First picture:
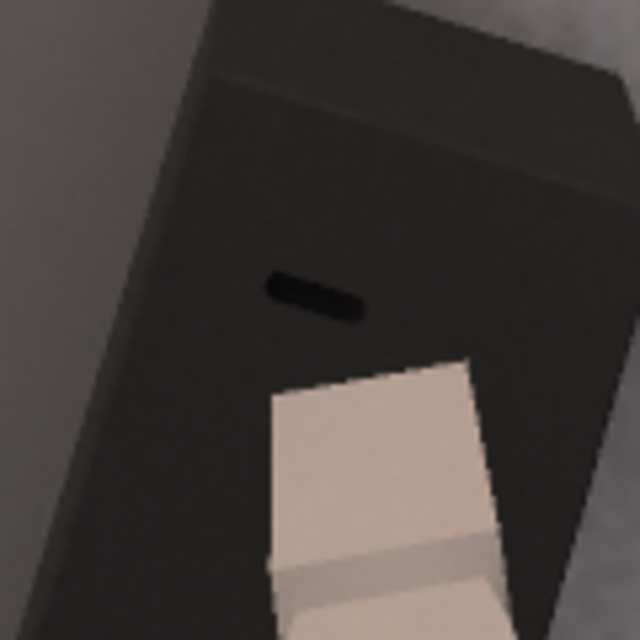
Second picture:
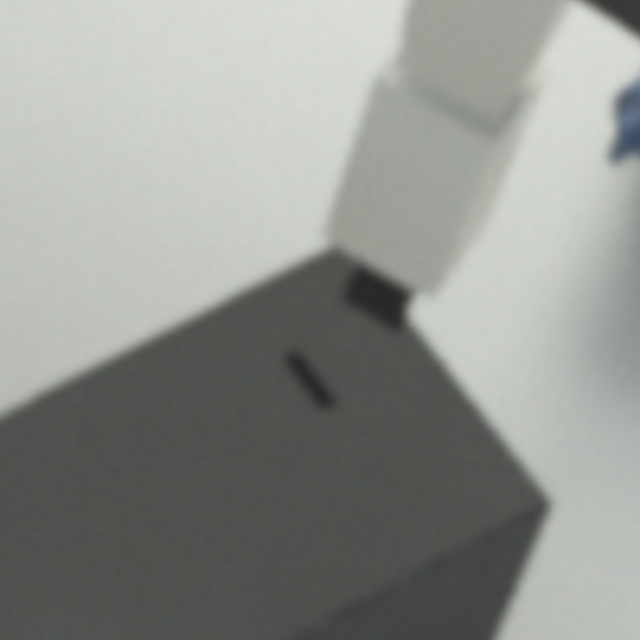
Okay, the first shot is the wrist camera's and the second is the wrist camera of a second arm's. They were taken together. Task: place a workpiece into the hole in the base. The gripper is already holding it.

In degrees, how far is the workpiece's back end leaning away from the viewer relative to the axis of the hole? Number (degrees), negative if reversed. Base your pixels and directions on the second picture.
+2
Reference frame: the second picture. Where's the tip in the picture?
[372, 313]
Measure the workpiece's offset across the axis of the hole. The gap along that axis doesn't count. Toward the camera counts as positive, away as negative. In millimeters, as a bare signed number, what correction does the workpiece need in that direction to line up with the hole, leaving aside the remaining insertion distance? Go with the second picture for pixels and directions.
-0.7
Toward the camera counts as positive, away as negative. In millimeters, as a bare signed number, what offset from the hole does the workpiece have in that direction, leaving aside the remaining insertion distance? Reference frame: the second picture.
0.7
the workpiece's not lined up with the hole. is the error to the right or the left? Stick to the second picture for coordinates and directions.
to the right
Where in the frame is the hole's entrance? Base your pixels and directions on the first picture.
[315, 298]
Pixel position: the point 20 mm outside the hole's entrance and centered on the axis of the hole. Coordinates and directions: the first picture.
[310, 473]
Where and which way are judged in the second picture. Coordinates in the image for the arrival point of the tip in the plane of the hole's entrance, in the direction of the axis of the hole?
[346, 400]
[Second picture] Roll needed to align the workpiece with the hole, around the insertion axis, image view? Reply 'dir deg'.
cw 26
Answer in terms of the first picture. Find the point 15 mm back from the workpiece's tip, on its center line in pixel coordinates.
[386, 514]
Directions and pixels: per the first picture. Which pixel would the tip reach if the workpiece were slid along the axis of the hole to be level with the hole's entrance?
[371, 287]
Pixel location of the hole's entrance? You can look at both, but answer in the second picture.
[310, 381]
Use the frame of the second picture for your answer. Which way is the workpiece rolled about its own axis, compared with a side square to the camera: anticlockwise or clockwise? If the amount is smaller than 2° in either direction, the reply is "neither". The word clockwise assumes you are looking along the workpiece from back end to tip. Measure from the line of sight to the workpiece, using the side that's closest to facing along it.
clockwise
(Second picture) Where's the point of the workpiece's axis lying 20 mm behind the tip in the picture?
[437, 141]
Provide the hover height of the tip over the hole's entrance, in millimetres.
11.9
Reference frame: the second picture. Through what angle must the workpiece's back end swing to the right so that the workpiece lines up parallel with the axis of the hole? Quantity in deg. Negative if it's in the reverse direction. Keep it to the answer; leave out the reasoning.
-2
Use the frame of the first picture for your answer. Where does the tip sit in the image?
[374, 383]
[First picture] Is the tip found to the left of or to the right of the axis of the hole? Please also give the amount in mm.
2.8 mm right
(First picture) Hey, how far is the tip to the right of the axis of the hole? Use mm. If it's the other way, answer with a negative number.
+2.8
